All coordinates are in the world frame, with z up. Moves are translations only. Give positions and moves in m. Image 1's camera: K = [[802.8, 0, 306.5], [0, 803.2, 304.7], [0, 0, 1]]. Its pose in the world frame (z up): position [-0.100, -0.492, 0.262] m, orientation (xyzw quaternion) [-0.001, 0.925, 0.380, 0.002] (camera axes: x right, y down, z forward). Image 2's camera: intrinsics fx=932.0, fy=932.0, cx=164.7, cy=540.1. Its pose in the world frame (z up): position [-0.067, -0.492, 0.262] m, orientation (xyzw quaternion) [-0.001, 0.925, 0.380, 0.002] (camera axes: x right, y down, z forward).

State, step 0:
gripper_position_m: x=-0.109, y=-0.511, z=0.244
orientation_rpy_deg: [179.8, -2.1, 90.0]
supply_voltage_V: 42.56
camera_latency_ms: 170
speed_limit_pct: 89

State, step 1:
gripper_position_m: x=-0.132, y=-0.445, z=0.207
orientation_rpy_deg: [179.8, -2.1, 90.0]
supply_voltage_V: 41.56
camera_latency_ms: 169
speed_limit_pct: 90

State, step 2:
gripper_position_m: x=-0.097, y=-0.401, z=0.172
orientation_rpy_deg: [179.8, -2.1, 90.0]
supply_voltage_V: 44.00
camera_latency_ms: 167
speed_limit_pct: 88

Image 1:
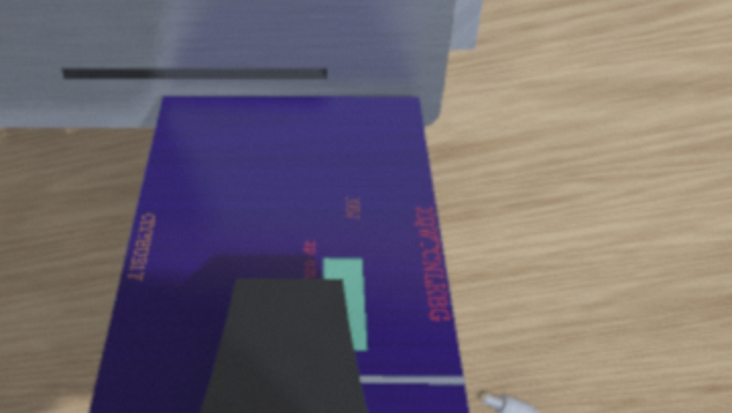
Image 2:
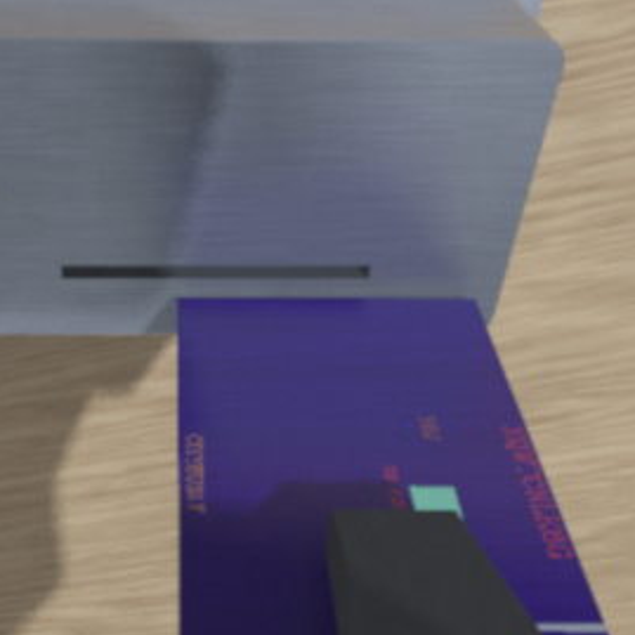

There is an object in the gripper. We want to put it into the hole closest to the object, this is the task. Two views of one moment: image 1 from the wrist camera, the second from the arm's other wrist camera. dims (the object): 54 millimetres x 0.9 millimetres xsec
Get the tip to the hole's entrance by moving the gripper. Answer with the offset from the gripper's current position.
x=0.020, y=-0.004, z=-0.003

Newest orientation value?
[179.8, -2.1, 90.0]

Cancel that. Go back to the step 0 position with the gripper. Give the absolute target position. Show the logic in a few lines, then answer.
Now at x=-0.097, y=-0.401, z=0.172
Move by x=-0.012, y=-0.110, z=0.072
x: -0.097 - 0.012 = -0.109
y: -0.401 - 0.110 = -0.511
z: 0.172 + 0.072 = 0.244
Final answer: x=-0.109, y=-0.511, z=0.244
